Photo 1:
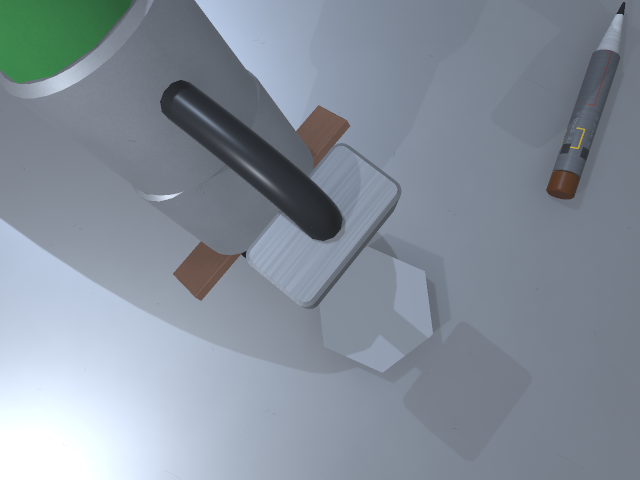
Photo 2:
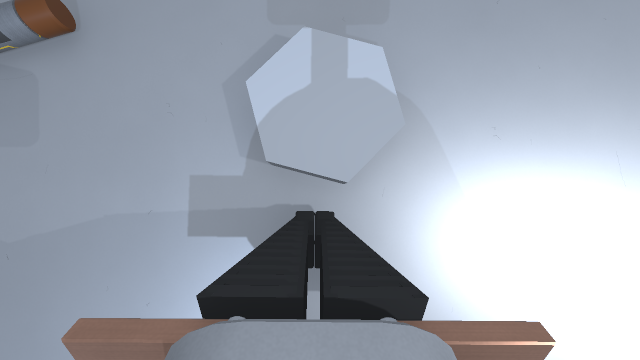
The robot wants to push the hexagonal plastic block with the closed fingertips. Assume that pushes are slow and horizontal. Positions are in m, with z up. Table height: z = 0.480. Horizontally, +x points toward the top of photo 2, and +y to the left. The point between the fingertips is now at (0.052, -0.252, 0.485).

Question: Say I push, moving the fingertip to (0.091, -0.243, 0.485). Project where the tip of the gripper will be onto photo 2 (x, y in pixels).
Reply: (295, 143)

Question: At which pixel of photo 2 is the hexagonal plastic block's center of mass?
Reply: (324, 108)

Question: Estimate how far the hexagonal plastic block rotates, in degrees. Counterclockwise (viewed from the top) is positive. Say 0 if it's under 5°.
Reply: -11
